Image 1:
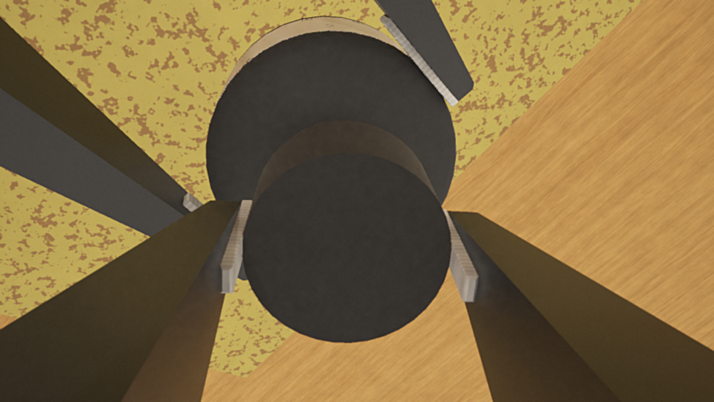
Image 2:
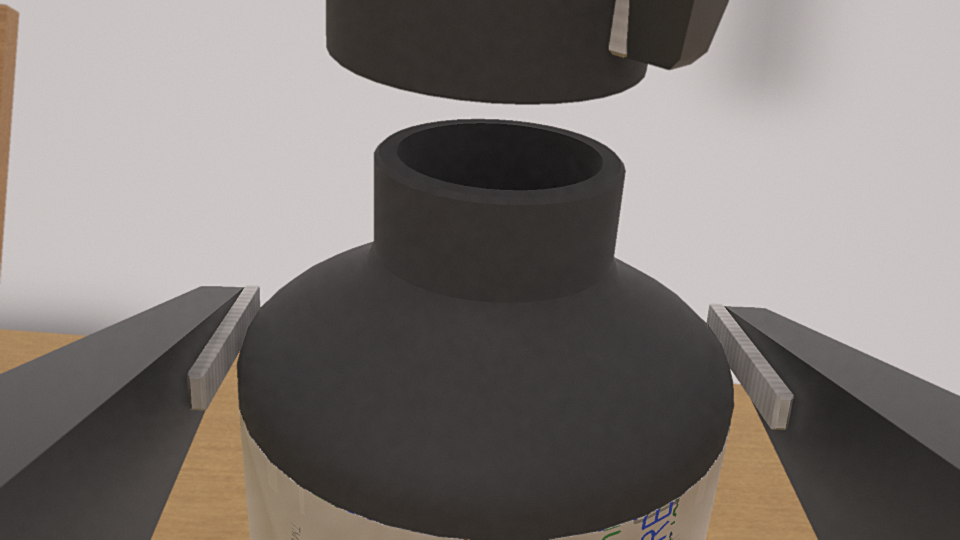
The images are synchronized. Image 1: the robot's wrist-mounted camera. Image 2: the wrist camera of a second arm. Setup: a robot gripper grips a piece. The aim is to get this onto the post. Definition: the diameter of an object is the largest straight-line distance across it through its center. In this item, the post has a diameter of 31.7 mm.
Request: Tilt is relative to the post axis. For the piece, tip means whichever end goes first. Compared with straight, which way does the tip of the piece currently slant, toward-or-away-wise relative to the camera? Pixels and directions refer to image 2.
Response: Away from the camera
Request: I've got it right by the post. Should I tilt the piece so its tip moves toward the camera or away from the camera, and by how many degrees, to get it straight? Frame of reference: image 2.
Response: Tip toward the camera, 3°
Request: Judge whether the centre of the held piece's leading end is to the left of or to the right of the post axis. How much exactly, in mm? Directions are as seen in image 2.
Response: 2.3 mm left
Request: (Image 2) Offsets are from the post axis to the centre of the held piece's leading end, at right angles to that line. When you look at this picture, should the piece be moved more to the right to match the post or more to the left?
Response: right
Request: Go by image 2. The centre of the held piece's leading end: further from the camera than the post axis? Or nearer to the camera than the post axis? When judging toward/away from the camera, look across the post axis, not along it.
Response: Nearer
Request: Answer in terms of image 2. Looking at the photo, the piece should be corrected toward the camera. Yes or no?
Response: No
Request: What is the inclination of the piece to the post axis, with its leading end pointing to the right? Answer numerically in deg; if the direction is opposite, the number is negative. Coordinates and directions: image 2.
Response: -1
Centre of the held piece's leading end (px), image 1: (344, 207)
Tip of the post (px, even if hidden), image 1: (341, 201)
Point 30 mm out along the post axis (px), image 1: (353, 263)
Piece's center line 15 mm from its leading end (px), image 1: (346, 236)
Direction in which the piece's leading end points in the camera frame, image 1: [-0.05, -0.35, 0.93]
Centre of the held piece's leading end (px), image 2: (487, 53)
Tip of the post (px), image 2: (500, 153)
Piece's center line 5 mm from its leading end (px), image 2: (490, 9)
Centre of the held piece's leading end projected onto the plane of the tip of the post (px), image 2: (481, 161)
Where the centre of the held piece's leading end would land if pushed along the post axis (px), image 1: (339, 184)
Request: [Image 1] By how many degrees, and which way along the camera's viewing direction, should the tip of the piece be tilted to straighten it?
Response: 2° toward the camera
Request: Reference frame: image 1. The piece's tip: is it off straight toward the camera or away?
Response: Away, by 2°.
